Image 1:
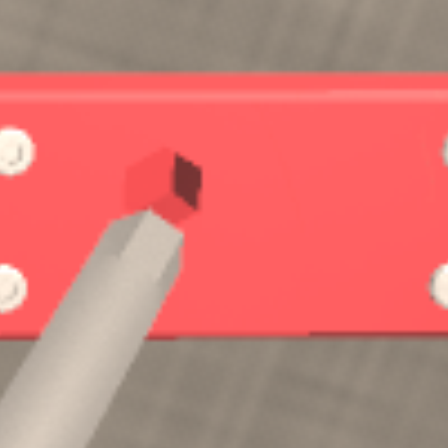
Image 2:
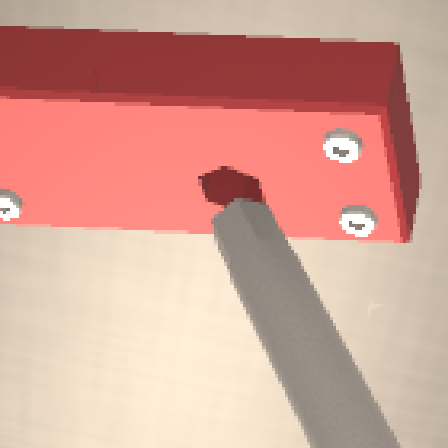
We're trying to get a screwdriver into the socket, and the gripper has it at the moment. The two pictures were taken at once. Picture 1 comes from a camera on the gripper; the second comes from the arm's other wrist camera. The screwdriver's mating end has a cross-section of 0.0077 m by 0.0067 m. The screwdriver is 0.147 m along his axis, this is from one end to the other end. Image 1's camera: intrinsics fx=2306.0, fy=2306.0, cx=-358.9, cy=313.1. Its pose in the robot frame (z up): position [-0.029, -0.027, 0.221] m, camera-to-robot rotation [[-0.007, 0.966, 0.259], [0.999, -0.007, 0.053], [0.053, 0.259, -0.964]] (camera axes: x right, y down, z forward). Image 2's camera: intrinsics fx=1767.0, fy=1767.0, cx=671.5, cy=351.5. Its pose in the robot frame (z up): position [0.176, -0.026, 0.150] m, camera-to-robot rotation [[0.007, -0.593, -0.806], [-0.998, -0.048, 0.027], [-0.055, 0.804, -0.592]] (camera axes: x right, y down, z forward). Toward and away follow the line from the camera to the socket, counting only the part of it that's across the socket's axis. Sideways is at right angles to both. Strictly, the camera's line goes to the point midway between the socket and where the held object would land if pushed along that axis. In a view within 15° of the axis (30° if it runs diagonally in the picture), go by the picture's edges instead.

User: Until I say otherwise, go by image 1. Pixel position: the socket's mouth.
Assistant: (162, 190)
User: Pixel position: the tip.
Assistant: (146, 244)
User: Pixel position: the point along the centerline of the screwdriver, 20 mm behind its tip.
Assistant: (85, 350)
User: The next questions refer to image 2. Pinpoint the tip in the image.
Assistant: (241, 223)
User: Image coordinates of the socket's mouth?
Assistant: (232, 189)
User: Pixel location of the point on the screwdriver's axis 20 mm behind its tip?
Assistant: (288, 315)
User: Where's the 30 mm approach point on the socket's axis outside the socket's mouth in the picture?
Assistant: (177, 393)
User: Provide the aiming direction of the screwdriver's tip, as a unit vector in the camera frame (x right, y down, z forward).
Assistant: [-0.43, -0.55, 0.72]
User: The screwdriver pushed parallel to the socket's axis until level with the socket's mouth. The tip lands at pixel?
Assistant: (255, 172)
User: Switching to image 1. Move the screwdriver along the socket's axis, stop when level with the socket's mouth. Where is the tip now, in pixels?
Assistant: (124, 224)
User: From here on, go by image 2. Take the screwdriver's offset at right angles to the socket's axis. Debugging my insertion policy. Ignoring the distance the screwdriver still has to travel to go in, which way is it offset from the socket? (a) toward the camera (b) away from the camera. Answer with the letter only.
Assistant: a
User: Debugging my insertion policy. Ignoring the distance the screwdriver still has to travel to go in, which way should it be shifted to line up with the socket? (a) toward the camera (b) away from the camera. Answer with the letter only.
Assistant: b
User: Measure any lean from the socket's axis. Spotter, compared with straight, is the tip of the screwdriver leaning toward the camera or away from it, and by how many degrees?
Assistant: Away from the camera, 26°
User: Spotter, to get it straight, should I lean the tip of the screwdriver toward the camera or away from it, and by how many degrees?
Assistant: Toward the camera, 26°
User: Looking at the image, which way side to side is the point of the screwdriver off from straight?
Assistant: Left
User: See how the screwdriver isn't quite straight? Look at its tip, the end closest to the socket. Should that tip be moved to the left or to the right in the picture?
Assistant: Right
